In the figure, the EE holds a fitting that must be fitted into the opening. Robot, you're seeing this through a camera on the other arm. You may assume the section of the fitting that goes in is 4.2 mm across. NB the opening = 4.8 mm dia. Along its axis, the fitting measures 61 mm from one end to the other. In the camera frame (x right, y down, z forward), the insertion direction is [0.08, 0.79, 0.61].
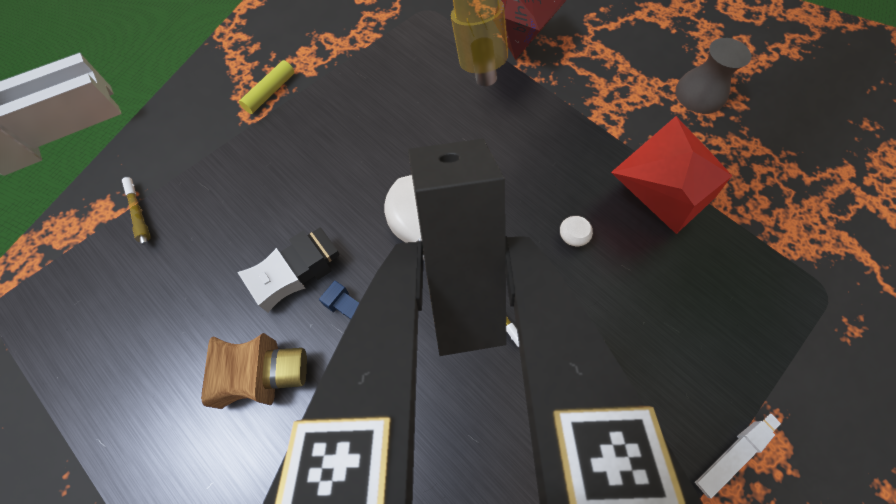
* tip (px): [486, 80]
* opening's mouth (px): [449, 157]
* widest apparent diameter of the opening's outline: 21 px
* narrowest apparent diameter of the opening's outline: 9 px
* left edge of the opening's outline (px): [439, 158]
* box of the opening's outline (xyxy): [439, 153, 459, 162]
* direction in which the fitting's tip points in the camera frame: [0.19, 0.55, 0.81]
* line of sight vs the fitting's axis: 56°
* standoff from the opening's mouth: 17.1 mm
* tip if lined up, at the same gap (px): [442, 81]
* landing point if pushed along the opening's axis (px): [489, 158]
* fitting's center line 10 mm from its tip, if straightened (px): [484, 26]
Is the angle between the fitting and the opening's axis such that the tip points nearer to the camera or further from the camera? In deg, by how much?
18° further
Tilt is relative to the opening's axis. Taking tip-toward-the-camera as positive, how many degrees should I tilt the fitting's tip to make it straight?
18 degrees
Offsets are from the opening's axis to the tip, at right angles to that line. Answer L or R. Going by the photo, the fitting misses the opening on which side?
R
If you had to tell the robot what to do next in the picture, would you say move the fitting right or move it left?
I'd say move it left.
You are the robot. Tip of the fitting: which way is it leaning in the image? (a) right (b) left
a
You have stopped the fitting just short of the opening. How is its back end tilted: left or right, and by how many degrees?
Left, 6°
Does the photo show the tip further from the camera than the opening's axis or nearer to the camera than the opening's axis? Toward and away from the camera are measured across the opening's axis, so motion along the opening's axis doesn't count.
nearer
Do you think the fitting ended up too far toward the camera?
Yes
